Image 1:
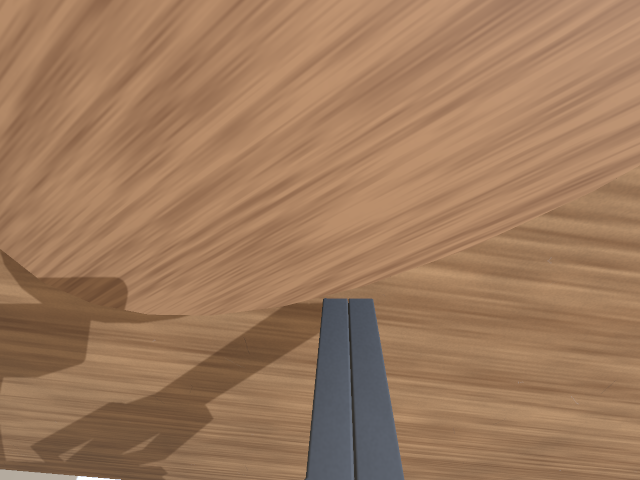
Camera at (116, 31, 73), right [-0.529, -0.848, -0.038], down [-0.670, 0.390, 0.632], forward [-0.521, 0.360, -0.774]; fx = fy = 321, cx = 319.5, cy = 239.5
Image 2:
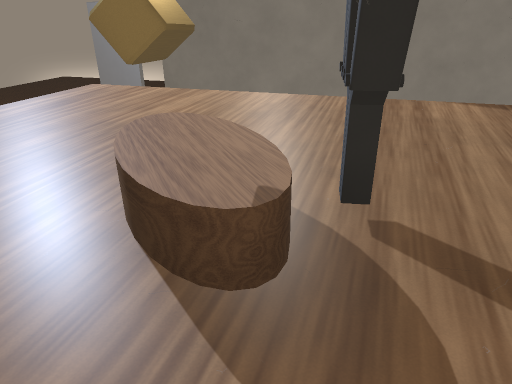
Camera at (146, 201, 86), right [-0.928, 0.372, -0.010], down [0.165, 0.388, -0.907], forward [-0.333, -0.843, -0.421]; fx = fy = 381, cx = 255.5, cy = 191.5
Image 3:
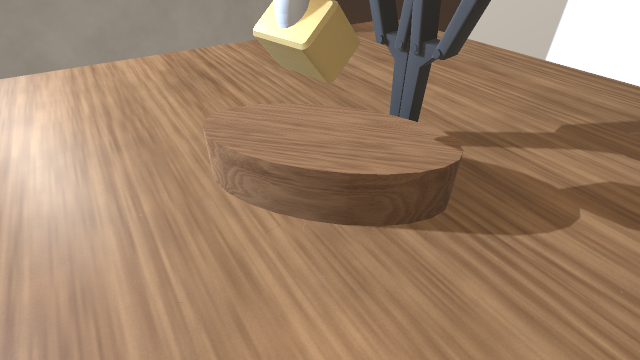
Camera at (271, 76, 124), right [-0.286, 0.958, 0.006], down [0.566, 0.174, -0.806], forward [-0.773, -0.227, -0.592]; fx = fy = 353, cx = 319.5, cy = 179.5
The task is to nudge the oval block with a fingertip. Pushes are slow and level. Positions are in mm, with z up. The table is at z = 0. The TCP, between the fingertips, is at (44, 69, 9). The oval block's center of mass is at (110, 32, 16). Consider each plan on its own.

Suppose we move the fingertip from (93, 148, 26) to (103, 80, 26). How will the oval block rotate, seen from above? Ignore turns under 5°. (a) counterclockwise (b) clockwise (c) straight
c

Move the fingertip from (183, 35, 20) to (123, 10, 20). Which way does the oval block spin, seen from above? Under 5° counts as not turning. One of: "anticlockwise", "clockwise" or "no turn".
clockwise

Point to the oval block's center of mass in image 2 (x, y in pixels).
(196, 176)

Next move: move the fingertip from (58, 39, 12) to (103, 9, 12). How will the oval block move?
It slides, and turns counterclockwise by about 30° (seen from above).

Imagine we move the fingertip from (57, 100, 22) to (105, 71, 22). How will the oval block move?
It slides, and turns clockwise by about 15° (seen from above).

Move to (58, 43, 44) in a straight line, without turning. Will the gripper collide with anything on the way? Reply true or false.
false

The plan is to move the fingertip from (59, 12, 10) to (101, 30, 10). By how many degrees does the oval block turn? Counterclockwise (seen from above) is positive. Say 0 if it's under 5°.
0

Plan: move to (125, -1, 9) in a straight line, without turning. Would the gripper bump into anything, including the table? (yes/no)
yes

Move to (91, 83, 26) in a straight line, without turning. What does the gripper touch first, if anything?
The oval block

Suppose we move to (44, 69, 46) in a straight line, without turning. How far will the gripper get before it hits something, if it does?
All the way

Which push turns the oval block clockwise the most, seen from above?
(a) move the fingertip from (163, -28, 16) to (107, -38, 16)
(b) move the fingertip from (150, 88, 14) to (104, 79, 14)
(a)
